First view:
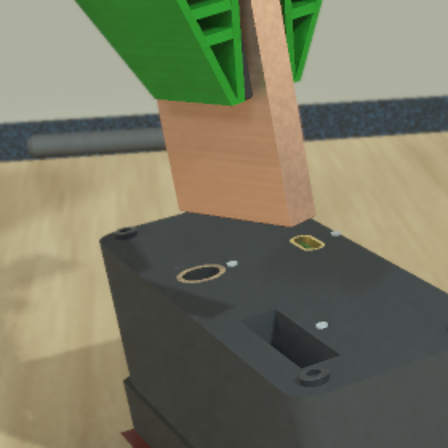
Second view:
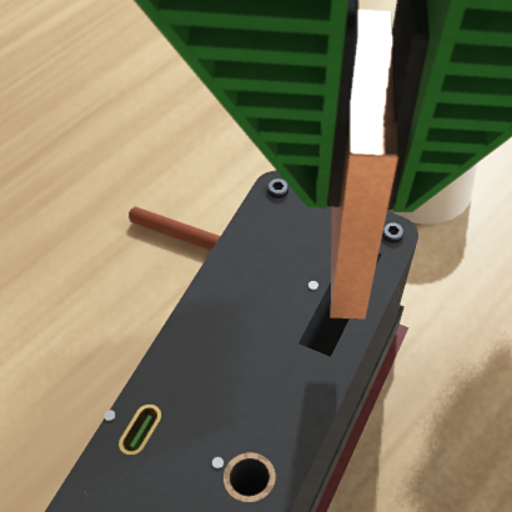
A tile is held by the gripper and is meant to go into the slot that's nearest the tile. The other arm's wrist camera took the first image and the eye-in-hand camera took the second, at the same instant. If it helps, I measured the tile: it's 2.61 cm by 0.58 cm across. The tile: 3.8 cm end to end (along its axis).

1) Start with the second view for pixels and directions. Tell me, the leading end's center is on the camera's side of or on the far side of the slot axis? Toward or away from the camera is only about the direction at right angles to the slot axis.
camera's side

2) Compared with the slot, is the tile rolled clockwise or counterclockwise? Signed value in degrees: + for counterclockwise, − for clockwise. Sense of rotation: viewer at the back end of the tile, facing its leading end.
23

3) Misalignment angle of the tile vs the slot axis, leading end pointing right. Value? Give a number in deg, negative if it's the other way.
0
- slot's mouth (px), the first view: [287, 337]
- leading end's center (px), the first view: [246, 213]
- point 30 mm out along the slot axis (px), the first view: [256, 166]
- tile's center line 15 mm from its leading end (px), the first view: [229, 125]
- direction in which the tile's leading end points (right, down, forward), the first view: [0.10, 0.93, 0.35]
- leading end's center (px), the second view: [347, 254]
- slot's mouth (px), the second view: [341, 297]
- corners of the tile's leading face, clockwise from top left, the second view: [331, 195], [363, 197], [365, 319], [330, 318]
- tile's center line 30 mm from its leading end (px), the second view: [365, 123]
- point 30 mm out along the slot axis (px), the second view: [355, 198]
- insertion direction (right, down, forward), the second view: [-0.07, 0.44, 0.89]
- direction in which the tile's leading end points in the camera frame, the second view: [-0.07, 0.44, 0.89]
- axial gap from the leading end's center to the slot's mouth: 21 mm
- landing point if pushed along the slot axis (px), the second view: [338, 318]
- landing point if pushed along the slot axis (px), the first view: [268, 331]

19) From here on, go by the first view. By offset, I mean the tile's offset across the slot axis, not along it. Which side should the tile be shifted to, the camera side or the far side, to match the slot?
The camera side, 4 mm.

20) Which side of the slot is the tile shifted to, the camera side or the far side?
The far side, 4 mm.
